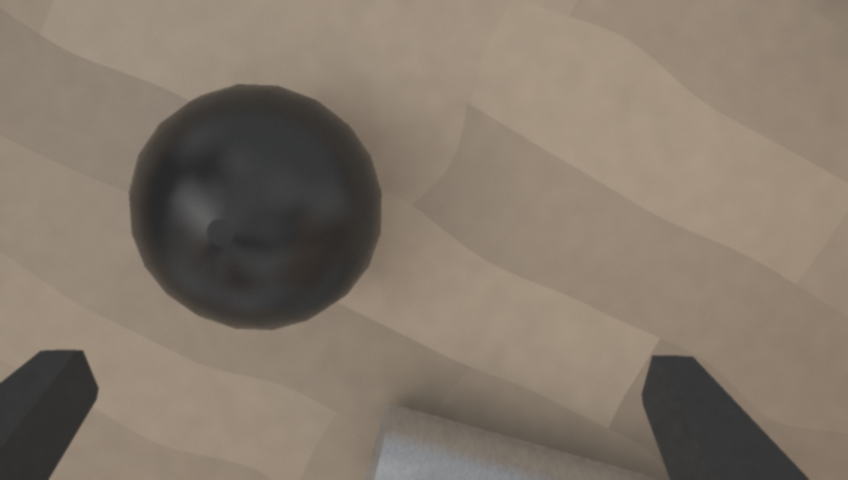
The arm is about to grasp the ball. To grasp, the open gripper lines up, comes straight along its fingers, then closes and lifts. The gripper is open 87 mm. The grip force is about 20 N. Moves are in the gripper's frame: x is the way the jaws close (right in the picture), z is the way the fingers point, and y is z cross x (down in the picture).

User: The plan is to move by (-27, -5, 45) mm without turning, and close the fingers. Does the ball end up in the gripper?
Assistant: Yes.

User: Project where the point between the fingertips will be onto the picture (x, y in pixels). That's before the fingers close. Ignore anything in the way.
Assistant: (260, 202)

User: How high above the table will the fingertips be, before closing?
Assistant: 30 mm

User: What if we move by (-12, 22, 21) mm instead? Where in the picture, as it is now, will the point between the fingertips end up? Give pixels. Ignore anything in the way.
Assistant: (321, 375)

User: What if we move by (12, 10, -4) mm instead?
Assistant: (442, 433)

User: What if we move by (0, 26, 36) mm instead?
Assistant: (387, 341)
